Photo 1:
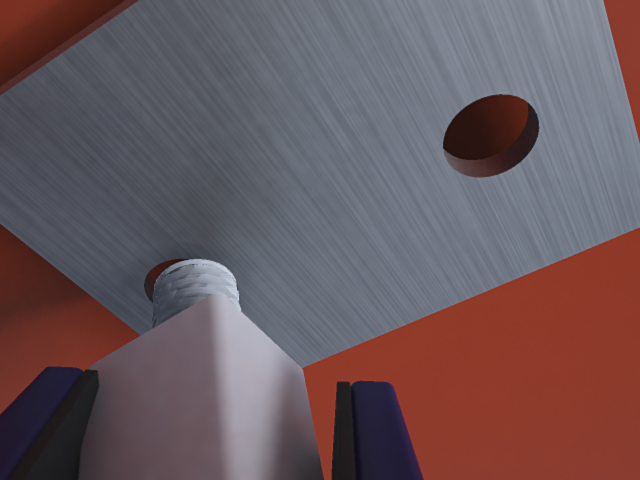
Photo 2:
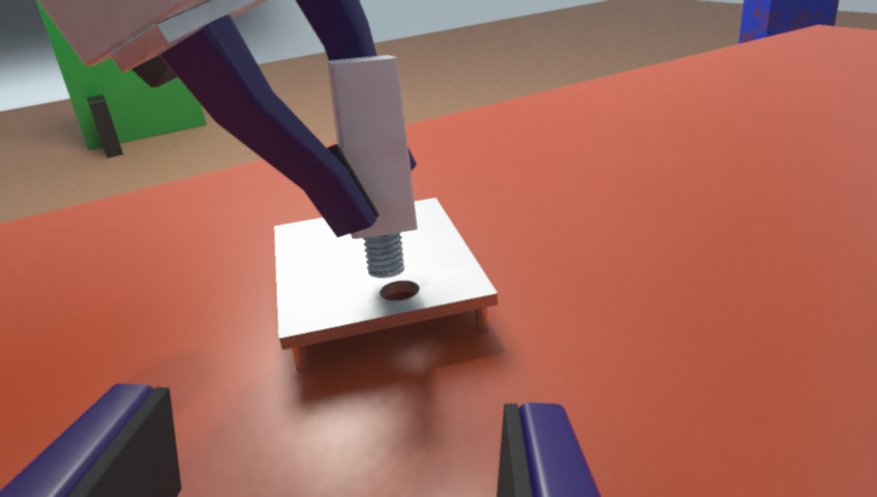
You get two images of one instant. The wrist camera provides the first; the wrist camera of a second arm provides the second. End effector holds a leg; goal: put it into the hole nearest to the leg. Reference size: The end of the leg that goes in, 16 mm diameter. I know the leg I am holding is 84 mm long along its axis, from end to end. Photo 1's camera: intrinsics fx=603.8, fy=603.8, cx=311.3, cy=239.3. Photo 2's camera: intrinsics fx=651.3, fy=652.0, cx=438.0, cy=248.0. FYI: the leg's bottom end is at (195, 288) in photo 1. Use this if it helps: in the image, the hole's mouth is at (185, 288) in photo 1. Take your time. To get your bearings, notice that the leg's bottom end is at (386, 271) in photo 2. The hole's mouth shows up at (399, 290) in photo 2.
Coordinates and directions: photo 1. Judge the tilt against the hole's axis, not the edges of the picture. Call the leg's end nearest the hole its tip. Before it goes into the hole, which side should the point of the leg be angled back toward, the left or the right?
It should be angled back toward the right.
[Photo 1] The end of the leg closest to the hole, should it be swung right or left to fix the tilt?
It should be swung right.
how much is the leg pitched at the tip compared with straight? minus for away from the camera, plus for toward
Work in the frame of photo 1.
-3°
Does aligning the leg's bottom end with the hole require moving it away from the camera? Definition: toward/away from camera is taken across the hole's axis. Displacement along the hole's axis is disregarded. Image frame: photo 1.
yes
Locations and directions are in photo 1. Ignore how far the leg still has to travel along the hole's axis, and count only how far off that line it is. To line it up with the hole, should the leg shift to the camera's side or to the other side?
the other side
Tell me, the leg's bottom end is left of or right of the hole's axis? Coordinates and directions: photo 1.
right
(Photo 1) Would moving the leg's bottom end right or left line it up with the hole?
left
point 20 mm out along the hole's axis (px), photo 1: (175, 369)
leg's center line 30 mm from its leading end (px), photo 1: (204, 424)
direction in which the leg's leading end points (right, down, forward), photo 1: [-0.19, -0.62, 0.76]
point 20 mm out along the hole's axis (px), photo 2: (393, 246)
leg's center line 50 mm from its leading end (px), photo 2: (372, 150)
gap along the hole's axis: 6.3 mm
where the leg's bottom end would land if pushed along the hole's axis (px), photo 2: (388, 284)
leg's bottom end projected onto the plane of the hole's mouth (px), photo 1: (198, 265)
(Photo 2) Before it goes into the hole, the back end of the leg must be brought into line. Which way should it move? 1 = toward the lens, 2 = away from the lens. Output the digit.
1
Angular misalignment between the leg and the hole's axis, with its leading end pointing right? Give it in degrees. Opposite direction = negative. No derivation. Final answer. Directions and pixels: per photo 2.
-1
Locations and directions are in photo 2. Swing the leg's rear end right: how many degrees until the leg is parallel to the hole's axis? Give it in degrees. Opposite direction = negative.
-1
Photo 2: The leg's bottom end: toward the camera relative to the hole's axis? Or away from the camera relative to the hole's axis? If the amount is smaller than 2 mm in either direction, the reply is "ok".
away
